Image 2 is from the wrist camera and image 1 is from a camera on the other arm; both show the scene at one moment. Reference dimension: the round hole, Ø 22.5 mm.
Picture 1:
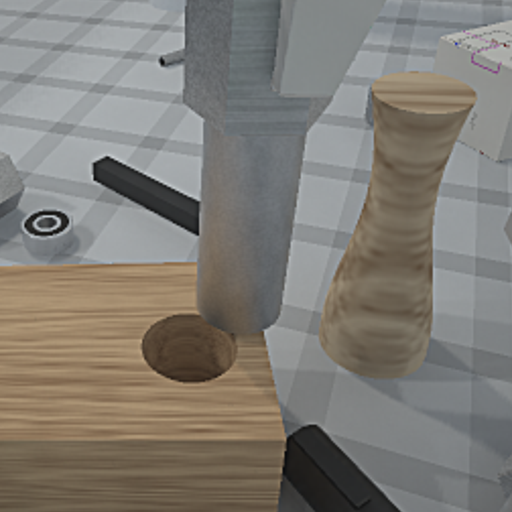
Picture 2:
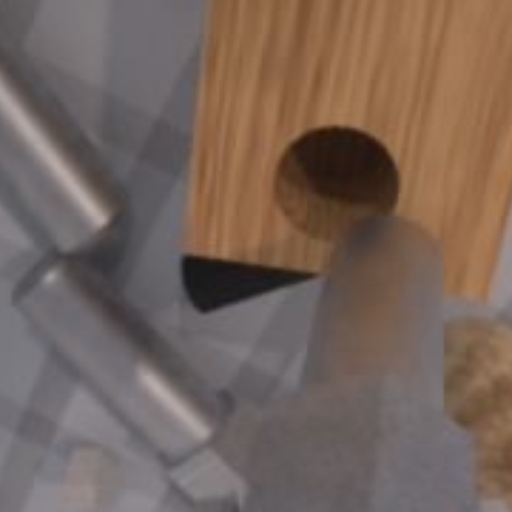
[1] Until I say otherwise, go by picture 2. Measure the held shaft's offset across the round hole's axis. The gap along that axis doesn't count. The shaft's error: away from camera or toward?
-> Away from the camera.
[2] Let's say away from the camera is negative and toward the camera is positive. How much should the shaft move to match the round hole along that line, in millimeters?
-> +14 mm
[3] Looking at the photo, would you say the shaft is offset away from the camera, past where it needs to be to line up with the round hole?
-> Yes
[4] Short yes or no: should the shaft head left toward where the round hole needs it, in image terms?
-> Yes
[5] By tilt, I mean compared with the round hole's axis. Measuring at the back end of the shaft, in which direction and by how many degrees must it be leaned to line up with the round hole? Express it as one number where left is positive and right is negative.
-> -3°
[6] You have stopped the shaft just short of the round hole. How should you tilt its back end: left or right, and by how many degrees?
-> Right, 3°
